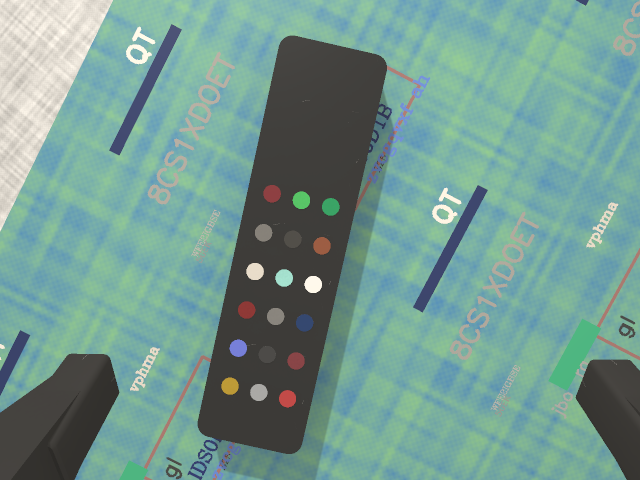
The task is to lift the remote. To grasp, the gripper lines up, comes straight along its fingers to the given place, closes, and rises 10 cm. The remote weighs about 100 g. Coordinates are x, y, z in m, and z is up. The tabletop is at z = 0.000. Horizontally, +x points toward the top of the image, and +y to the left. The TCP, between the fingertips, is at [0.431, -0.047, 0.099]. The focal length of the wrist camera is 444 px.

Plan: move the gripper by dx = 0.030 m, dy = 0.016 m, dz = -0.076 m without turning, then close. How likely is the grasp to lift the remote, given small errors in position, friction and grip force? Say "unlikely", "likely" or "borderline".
unlikely

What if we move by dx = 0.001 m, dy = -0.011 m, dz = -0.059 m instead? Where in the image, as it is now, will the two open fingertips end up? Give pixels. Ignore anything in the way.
[224, 313] and [515, 316]

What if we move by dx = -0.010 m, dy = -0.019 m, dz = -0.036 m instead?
[233, 366] and [571, 370]
